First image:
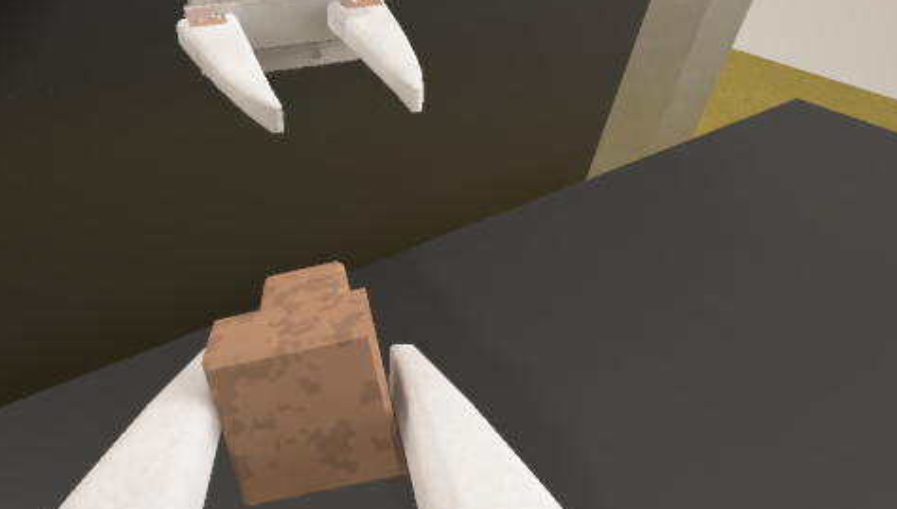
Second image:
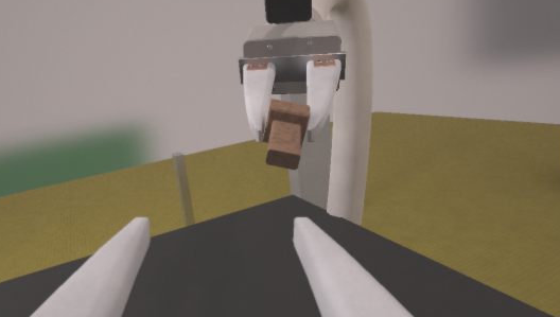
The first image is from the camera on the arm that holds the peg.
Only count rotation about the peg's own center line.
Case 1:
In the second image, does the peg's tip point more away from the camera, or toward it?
toward
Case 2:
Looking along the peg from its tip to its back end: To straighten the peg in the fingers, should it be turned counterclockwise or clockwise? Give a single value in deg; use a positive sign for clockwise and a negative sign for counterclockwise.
-13
